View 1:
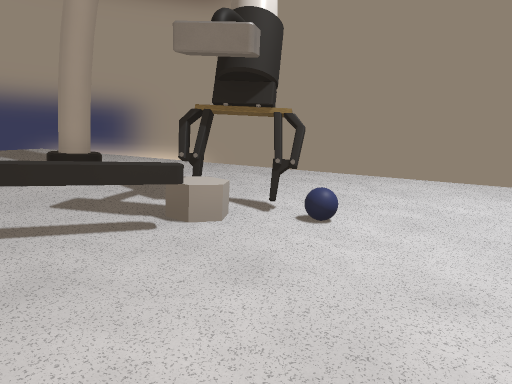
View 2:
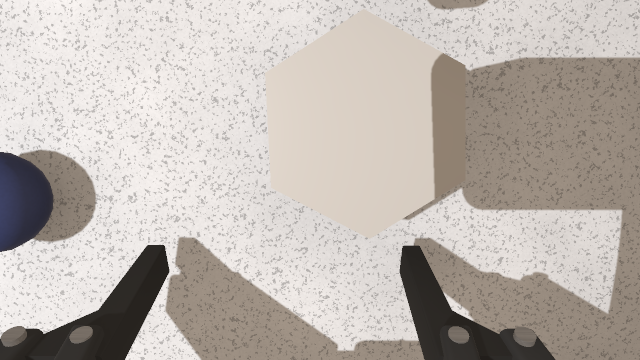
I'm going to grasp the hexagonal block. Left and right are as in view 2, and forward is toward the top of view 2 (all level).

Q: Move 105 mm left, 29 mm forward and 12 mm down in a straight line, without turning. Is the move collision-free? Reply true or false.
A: false
